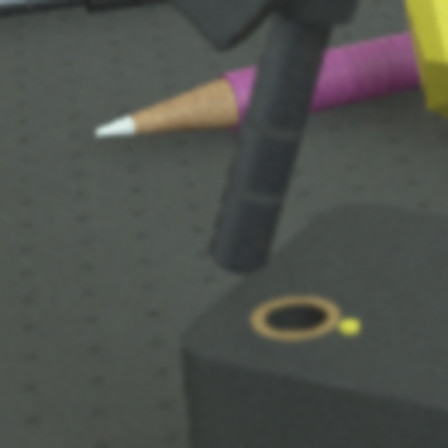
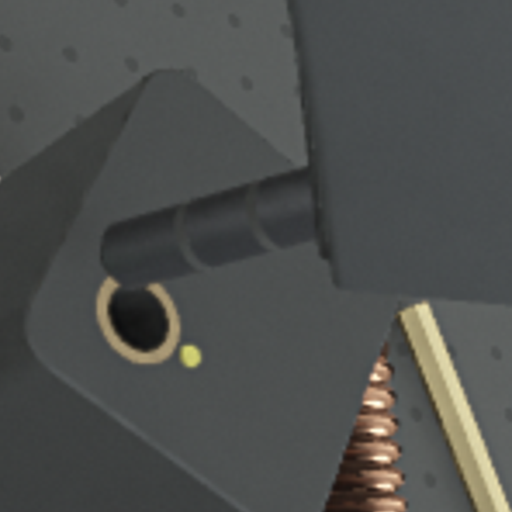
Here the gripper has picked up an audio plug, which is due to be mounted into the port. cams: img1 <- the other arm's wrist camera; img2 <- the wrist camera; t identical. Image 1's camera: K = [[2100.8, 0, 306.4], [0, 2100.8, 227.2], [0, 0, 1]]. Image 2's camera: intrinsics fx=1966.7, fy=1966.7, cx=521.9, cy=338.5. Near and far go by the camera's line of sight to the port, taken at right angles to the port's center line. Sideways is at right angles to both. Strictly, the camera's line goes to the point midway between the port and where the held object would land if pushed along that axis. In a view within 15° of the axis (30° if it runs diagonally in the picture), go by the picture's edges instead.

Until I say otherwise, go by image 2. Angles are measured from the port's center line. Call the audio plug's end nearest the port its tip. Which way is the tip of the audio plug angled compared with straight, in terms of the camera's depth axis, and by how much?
Toward the camera, 13°

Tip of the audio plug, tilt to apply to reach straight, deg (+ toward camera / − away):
-13°

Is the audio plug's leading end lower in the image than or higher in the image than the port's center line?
Higher

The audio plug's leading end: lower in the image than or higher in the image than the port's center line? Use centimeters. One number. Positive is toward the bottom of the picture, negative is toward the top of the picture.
-0.57

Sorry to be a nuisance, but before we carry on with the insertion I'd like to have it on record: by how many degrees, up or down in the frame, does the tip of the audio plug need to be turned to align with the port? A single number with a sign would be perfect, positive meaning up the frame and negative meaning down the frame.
-13°

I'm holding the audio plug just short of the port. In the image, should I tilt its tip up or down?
Down

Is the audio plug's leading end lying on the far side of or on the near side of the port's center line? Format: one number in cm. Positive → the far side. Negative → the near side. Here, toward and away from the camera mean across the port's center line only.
-0.33

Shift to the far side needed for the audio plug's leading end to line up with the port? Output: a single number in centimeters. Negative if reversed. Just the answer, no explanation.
0.33

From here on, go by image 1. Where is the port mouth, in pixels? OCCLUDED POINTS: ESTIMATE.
x=296, y=317

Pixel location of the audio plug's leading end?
x=235, y=262

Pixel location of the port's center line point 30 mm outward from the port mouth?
x=277, y=47

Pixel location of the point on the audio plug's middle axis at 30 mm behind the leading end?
x=306, y=3

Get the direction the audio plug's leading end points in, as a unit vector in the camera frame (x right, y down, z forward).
[-0.25, 0.85, 0.46]

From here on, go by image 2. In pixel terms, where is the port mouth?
x=138, y=317

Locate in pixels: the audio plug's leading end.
x=115, y=258

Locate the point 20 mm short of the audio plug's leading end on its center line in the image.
x=300, y=205

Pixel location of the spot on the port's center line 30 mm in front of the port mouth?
x=342, y=199

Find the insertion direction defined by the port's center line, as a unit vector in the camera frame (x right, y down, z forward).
[-0.70, 0.32, 0.64]

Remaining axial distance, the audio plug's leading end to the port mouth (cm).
0.54 cm

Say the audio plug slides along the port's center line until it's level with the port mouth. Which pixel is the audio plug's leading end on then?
x=82, y=279

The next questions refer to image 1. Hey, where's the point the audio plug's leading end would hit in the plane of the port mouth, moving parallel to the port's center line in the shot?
x=239, y=308
